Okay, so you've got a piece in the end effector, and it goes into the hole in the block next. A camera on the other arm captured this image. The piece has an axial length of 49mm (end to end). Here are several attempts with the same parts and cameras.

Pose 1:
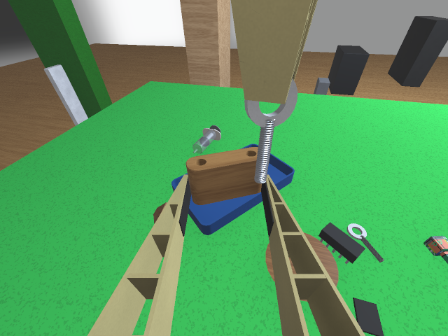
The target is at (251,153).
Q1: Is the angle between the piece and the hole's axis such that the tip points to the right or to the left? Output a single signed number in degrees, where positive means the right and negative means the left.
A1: -1.6
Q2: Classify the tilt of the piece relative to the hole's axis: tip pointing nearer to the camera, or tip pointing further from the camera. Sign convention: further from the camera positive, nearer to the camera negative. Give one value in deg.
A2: -7.1
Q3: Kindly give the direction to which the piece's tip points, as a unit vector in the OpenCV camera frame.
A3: [-0.02, 0.86, 0.51]
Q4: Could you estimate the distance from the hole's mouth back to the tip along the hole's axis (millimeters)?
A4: 2.2 mm

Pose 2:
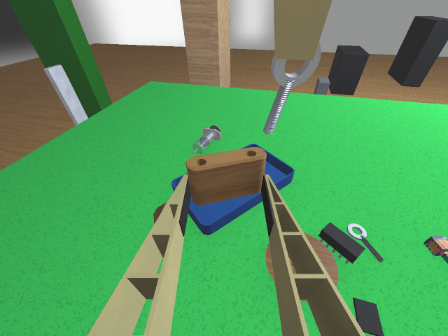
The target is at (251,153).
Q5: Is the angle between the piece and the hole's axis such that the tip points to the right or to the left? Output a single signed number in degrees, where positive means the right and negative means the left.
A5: -12.2
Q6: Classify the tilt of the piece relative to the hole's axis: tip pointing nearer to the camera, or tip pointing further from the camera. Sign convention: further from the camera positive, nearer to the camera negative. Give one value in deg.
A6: +8.8
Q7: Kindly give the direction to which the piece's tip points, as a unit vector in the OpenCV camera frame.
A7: [-0.16, 0.66, 0.74]
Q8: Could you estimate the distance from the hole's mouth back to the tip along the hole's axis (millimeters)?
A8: 13.3 mm
